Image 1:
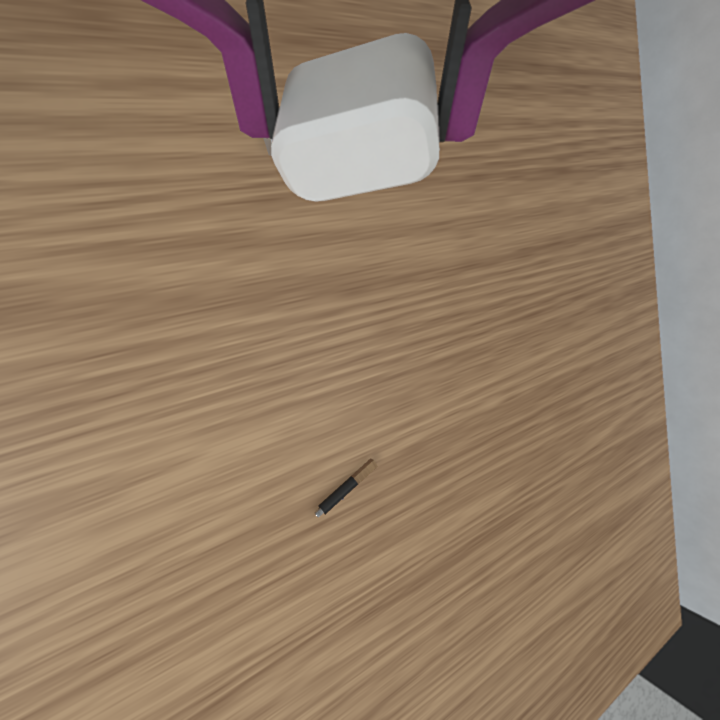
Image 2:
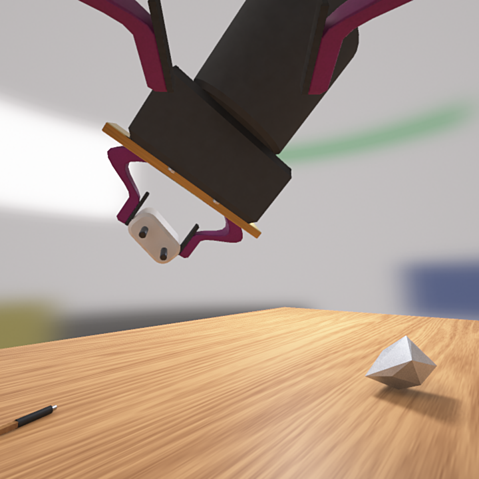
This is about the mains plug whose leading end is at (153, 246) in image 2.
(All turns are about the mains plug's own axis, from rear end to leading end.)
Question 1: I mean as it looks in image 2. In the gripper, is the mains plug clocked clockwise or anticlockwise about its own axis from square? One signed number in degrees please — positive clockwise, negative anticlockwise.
17
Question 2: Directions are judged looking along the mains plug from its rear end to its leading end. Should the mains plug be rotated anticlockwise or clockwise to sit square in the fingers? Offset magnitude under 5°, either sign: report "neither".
Clockwise
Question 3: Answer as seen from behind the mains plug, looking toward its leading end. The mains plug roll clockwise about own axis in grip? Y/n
No
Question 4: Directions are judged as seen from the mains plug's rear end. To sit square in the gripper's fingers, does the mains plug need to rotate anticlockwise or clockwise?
Clockwise
